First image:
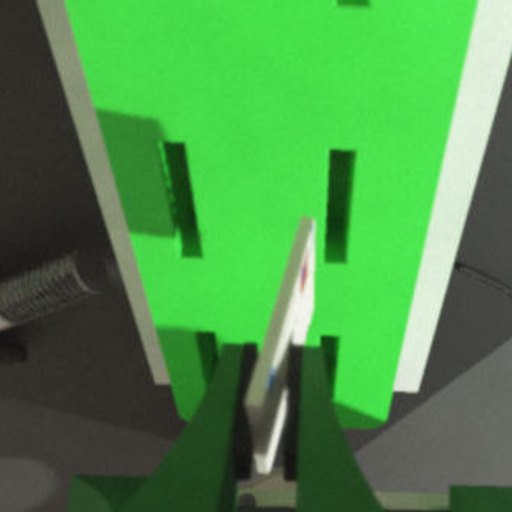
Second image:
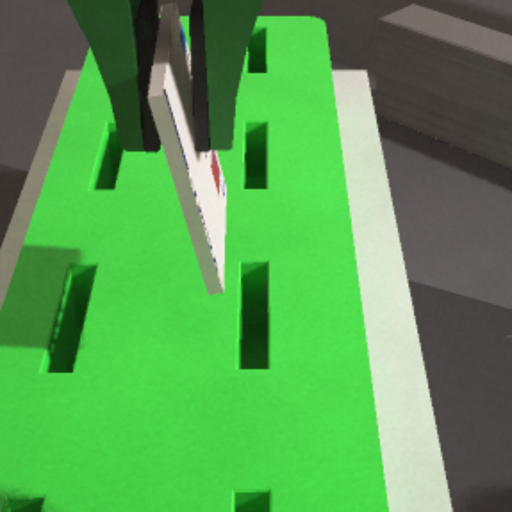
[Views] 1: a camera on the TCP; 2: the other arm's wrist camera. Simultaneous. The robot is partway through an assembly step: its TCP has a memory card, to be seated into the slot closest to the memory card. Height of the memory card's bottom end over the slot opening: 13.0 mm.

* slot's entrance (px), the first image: (337, 212)
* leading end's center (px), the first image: (307, 266)
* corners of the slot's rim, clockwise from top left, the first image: (328, 149), (355, 151), (345, 264), (323, 263)
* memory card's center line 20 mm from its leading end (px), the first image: (278, 369)
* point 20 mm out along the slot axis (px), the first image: (337, 299)
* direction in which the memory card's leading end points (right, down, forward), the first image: [0.19, -0.84, 0.50]
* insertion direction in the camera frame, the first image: [0.00, -0.82, 0.58]
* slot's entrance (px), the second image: (253, 310)
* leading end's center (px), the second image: (218, 239)
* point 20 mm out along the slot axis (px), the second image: (251, 197)
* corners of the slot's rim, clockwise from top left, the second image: (240, 261), (267, 261), (268, 367), (237, 368)
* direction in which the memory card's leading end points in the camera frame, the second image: [0.15, 0.79, 0.60]
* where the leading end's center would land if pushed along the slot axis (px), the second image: (221, 311)
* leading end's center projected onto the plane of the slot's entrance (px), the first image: (310, 211)

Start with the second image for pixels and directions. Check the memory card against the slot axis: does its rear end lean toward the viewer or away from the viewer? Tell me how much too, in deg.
5° toward

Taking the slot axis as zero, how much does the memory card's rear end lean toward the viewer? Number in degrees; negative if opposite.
5

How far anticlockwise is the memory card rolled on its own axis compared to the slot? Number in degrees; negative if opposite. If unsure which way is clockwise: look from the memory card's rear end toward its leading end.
0

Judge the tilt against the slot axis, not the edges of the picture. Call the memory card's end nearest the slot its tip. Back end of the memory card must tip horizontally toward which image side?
Right

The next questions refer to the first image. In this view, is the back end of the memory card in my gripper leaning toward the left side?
Yes

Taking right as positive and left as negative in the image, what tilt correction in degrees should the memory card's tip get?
-11°
